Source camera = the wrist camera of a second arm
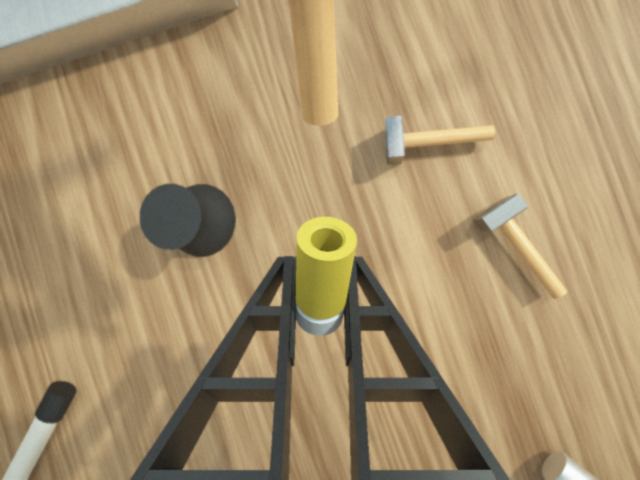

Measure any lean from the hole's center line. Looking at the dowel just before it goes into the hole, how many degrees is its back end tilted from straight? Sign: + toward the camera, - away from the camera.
+4°

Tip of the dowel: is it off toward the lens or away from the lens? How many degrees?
Away from the lens, 4°

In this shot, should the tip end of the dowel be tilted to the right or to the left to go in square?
It should be tilted to the left.

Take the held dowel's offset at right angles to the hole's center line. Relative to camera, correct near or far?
Near

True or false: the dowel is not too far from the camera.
False

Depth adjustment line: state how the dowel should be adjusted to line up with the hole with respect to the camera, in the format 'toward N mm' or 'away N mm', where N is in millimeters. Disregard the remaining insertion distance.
toward 3.3 mm

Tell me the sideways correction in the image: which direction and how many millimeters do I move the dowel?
Right, 2.4 mm

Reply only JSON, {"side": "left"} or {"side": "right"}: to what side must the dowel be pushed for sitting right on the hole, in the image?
{"side": "right"}

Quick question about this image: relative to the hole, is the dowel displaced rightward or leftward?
It's displaced leftward.
